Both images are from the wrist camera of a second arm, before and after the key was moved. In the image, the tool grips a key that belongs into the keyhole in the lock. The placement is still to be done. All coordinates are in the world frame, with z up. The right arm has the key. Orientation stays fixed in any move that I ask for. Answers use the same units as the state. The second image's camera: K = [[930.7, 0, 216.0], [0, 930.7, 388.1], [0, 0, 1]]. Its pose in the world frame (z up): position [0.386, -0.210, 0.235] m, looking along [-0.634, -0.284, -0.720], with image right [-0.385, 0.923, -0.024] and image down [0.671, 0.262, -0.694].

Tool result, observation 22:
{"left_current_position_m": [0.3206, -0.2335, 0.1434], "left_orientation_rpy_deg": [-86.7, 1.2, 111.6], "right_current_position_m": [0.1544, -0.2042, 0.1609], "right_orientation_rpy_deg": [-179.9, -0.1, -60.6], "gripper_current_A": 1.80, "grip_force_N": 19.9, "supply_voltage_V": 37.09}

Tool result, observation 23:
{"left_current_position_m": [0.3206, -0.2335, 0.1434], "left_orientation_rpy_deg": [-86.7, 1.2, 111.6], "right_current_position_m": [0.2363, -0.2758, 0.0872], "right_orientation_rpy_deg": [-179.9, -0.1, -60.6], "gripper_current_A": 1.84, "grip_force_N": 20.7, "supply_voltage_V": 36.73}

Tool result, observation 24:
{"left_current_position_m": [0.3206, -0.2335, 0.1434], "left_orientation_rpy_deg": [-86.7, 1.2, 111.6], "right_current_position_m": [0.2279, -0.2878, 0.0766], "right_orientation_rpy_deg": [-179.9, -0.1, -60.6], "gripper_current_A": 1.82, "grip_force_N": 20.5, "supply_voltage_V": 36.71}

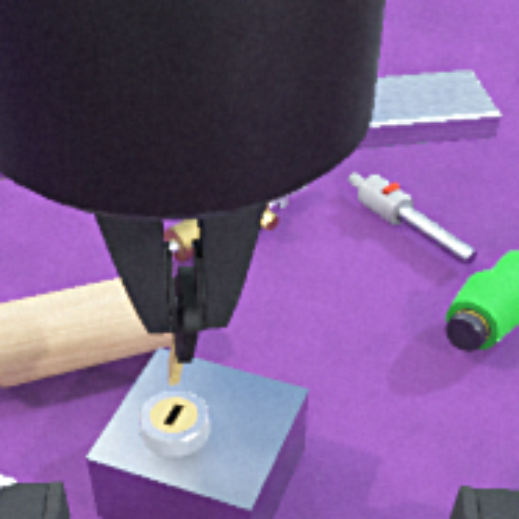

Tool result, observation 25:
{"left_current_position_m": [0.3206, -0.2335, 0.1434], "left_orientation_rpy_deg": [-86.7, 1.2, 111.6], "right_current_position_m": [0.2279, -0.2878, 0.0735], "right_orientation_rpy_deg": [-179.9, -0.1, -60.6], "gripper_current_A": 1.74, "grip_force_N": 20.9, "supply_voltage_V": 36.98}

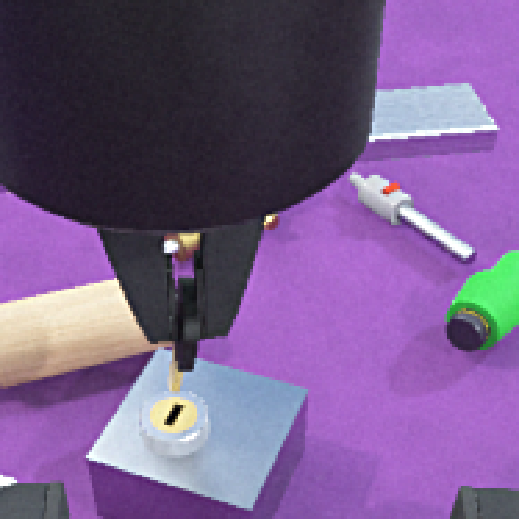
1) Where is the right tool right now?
[0.2279, -0.2878, 0.0735]
